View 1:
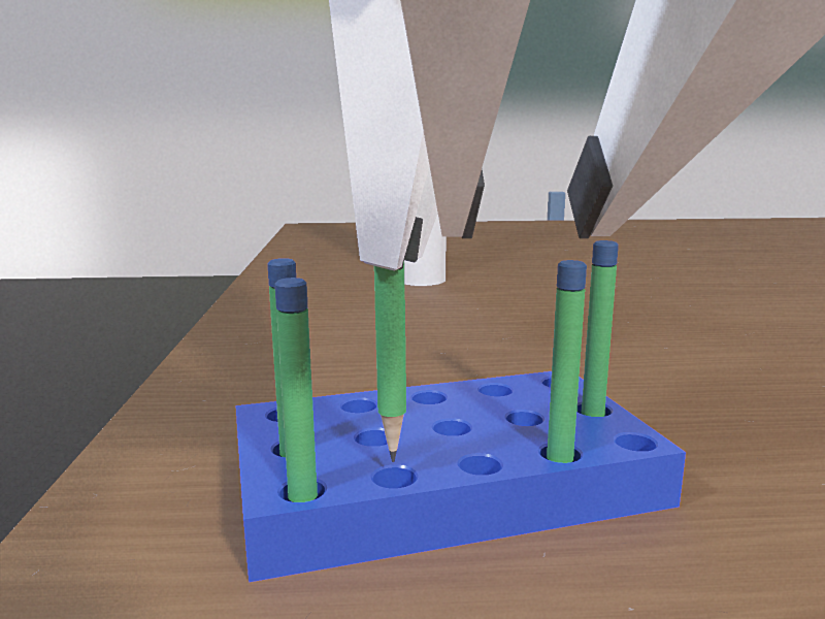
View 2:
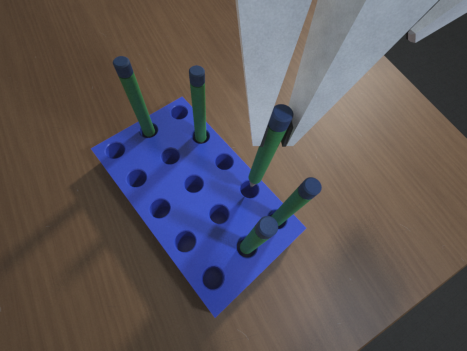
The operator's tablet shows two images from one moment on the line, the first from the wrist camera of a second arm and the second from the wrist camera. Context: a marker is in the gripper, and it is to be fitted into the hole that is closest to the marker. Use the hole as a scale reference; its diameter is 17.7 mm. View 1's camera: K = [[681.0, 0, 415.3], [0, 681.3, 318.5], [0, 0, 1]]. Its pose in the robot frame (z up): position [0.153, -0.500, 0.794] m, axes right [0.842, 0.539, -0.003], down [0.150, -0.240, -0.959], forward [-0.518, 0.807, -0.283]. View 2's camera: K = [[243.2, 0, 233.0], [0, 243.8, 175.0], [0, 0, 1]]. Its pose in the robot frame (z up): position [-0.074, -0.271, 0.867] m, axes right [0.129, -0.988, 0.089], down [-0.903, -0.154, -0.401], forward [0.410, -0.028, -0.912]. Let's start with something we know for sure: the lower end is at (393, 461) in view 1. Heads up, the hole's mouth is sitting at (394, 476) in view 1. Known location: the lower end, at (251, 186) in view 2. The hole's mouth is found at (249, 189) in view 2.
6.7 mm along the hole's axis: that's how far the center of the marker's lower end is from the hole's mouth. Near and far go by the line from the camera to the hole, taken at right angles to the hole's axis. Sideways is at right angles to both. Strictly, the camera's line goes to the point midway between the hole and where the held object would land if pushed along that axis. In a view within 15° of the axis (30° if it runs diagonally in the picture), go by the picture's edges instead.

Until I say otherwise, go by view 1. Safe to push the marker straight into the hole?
Yes. It's lined up and straight, so slide it straight in.
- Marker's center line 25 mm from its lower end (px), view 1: (392, 404)
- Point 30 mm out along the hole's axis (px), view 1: (393, 408)
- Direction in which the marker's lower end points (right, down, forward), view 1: [0.01, 0.96, 0.27]
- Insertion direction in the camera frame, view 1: [0.00, 0.96, 0.28]
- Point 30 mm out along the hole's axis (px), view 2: (254, 176)
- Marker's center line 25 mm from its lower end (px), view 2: (255, 176)
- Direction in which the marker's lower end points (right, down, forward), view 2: [-0.08, 0.39, 0.92]
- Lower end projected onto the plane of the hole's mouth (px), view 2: (250, 189)
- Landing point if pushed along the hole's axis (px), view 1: (393, 476)
